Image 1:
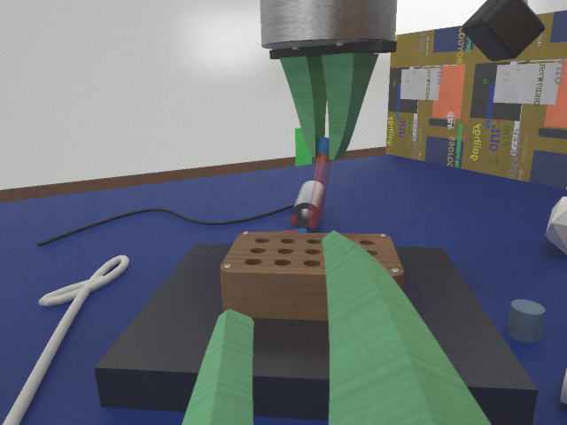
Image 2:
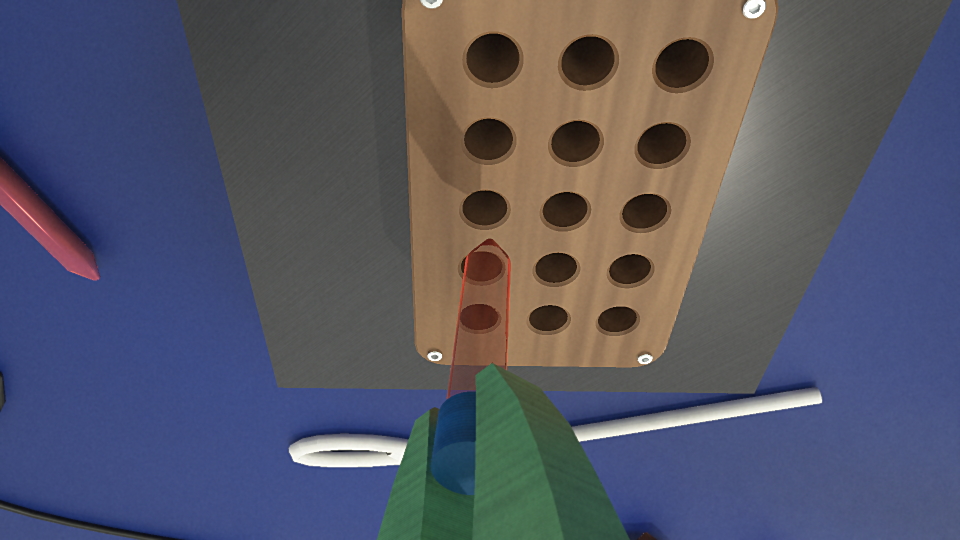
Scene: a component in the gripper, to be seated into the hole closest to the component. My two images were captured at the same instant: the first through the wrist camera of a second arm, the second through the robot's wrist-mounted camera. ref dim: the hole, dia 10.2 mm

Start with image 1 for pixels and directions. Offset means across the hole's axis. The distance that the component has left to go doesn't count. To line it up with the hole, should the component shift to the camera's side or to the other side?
the other side
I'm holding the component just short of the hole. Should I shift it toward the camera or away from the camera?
I should shift it away from the camera.
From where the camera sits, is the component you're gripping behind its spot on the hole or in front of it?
In front
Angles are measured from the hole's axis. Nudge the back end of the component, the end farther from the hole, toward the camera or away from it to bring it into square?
Toward the camera
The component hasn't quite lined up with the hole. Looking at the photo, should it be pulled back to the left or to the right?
It should be pulled back to the right.
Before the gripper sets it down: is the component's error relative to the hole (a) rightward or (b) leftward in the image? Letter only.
b
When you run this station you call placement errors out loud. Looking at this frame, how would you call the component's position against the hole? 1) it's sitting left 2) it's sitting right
1
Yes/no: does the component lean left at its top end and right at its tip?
no
